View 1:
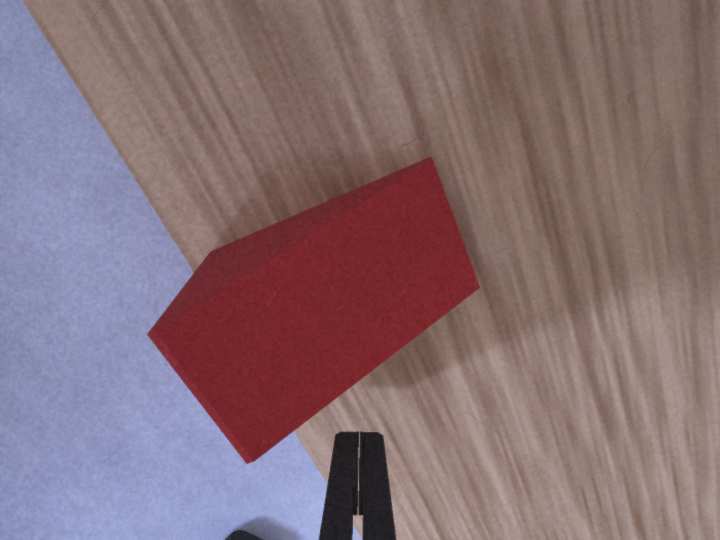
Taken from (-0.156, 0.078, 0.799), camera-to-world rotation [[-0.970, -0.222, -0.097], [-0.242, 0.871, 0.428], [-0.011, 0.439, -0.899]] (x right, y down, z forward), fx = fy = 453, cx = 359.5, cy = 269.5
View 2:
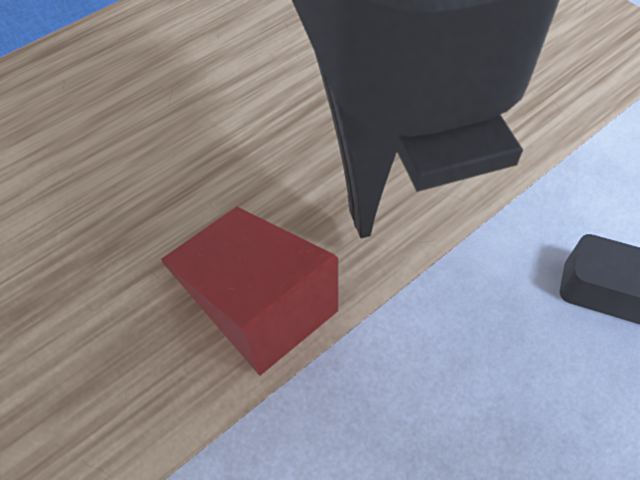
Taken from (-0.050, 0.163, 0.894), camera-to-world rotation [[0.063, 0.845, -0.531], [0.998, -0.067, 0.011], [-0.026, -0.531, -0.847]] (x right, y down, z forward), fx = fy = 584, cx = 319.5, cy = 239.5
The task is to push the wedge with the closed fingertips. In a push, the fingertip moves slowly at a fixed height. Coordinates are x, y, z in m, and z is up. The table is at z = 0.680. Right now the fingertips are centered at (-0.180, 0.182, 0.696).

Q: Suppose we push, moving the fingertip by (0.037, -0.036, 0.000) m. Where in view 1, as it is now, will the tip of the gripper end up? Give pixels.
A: (255, 314)

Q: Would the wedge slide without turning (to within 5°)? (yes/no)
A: no

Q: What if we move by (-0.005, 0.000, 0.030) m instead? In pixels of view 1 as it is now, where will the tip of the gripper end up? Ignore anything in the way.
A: (378, 534)

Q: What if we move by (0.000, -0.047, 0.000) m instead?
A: (402, 307)

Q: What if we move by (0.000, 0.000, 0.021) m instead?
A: (358, 495)

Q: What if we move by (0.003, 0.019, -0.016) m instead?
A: (338, 437)
